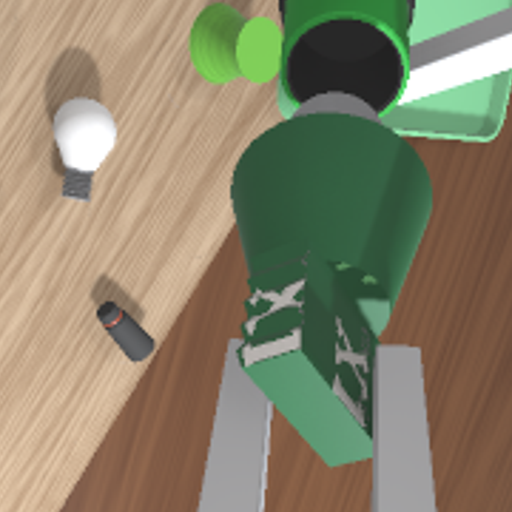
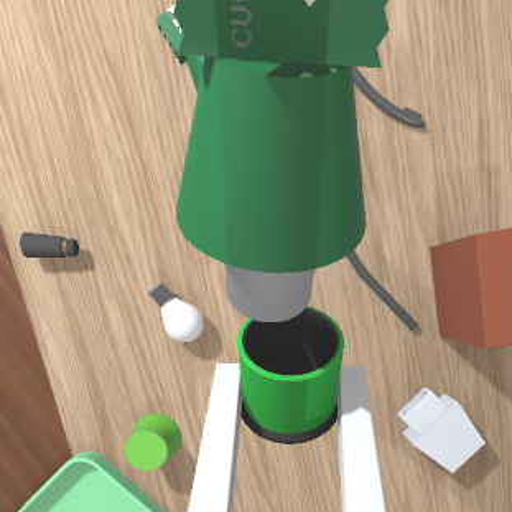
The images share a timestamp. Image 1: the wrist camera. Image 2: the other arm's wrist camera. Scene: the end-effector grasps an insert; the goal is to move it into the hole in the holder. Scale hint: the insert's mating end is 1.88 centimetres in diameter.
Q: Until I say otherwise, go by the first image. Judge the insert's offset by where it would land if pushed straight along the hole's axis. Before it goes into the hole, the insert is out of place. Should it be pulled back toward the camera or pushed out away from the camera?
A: Pulled back
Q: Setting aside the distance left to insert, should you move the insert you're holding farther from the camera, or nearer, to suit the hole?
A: Nearer
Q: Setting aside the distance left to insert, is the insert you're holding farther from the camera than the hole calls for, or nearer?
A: Farther
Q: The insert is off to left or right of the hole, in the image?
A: Left
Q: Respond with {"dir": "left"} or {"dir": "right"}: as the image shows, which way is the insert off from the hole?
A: {"dir": "left"}
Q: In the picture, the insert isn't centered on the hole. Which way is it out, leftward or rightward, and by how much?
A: Leftward, 1.3 mm
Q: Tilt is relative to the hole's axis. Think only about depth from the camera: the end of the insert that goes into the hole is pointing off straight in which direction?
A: Away from the camera
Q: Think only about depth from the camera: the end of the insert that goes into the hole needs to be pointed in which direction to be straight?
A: Toward the camera
